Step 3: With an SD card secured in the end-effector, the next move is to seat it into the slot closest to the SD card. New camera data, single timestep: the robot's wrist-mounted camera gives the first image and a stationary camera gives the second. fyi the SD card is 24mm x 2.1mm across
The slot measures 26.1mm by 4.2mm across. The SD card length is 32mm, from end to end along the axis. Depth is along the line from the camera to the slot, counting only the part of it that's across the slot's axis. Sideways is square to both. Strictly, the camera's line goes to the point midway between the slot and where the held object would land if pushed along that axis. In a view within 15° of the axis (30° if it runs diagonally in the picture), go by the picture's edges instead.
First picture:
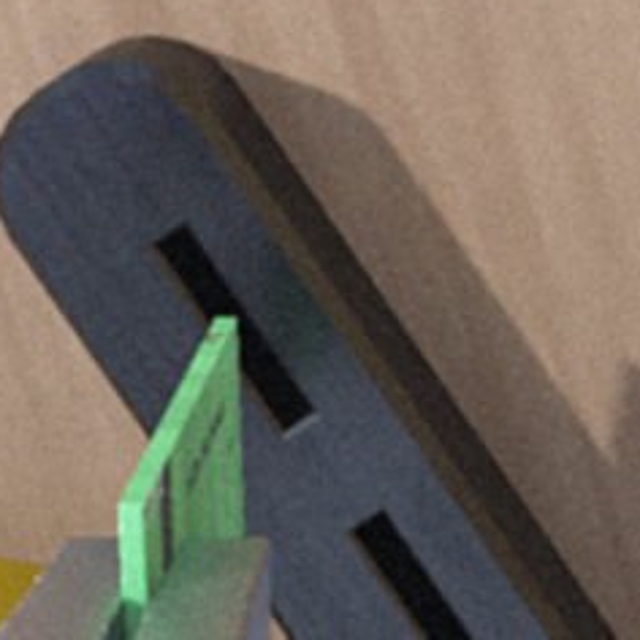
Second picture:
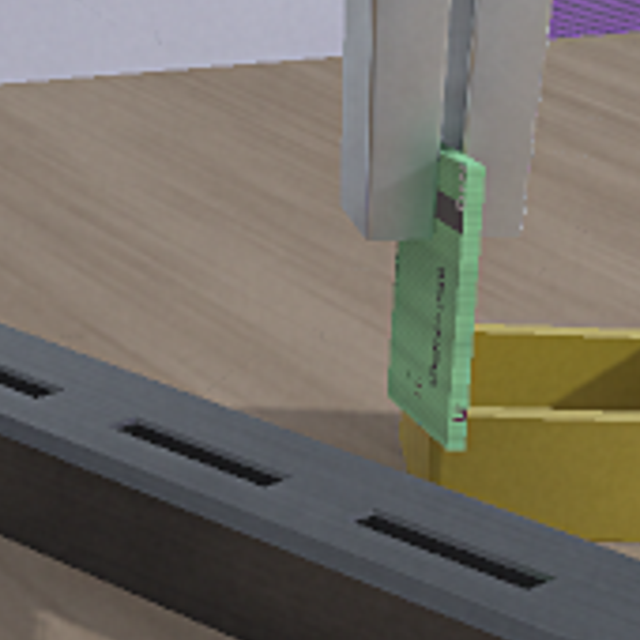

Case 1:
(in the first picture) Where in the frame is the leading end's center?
(230, 425)
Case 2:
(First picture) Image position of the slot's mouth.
(234, 331)
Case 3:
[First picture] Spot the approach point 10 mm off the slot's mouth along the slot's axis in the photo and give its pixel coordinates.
(213, 369)
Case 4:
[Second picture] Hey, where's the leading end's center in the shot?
(424, 423)
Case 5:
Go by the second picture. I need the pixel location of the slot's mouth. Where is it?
(447, 547)
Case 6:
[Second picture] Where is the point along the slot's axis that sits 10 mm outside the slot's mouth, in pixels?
(454, 466)
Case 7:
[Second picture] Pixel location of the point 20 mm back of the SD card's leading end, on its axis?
(436, 252)
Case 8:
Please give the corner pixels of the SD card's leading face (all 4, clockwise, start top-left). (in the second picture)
(386, 397), (403, 397), (464, 450), (446, 450)
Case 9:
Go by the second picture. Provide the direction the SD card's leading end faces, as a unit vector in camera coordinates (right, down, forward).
[-0.06, 0.98, 0.19]
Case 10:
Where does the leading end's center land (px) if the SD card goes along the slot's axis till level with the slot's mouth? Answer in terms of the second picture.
(416, 533)
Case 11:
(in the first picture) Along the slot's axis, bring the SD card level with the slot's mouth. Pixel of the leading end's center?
(256, 370)
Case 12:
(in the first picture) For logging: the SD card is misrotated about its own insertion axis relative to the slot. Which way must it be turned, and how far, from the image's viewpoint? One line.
counterclockwise 34 degrees
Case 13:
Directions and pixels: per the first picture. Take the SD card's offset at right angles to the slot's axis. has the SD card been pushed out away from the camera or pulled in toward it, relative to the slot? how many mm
pushed out away from the camera, 2.8 mm
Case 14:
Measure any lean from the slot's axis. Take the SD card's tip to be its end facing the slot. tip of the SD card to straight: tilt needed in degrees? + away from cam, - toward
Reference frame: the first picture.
+6°
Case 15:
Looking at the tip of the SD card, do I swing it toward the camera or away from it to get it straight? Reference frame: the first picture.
Away
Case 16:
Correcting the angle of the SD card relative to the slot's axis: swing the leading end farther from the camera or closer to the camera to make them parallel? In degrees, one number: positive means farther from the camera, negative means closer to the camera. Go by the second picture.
6
